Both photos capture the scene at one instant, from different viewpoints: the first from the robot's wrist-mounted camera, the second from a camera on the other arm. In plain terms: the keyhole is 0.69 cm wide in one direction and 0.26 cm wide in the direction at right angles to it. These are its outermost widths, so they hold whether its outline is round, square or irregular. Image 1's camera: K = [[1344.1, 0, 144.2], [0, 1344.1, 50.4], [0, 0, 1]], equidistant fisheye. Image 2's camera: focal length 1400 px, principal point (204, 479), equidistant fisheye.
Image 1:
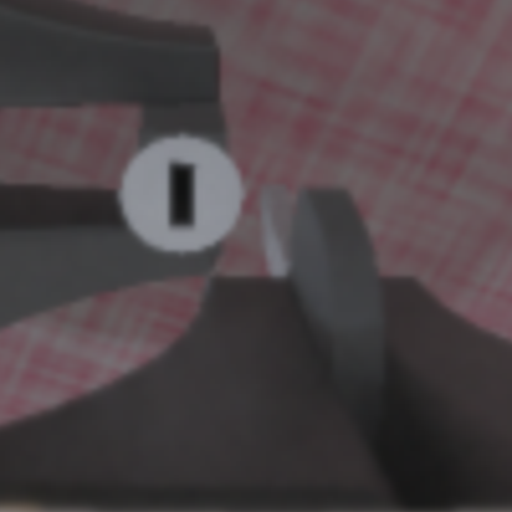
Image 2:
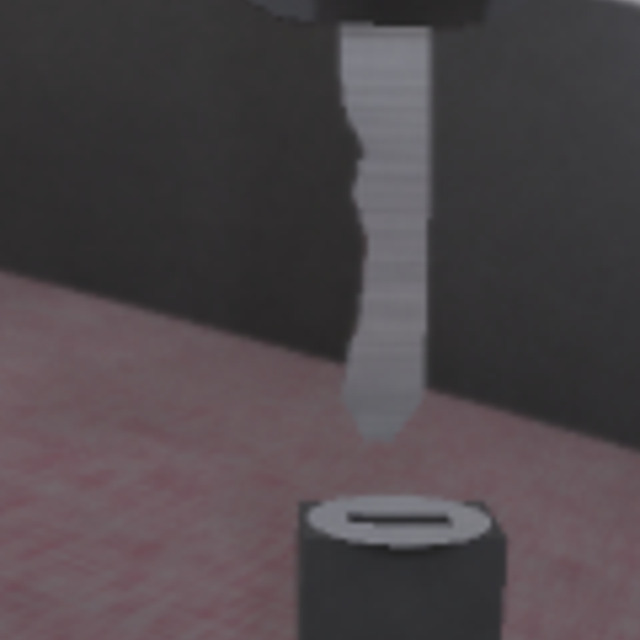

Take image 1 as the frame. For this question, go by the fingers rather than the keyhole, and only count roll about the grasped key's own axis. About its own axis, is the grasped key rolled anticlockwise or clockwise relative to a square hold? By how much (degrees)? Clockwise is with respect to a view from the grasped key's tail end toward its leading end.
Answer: 0.0 degrees
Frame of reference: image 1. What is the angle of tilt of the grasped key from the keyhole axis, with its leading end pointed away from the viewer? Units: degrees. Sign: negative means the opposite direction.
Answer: 0.0
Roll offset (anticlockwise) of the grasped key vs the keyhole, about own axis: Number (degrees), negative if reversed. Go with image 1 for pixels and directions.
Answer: 0.0
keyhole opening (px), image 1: (181, 195)
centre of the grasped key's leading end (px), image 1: (272, 200)
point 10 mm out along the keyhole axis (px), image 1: (184, 227)
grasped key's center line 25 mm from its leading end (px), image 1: (298, 296)
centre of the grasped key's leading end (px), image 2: (376, 438)
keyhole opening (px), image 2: (399, 519)
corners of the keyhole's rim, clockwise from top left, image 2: (346, 513), (447, 514), (453, 524), (349, 524)
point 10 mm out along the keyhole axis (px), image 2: (403, 370)
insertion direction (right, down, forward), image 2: [0.00, 0.97, 0.24]
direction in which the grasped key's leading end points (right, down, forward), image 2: [0.00, 0.97, 0.24]
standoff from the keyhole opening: 4 mm
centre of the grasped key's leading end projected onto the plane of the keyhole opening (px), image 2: (375, 486)
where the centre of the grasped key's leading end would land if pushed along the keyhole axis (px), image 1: (269, 189)
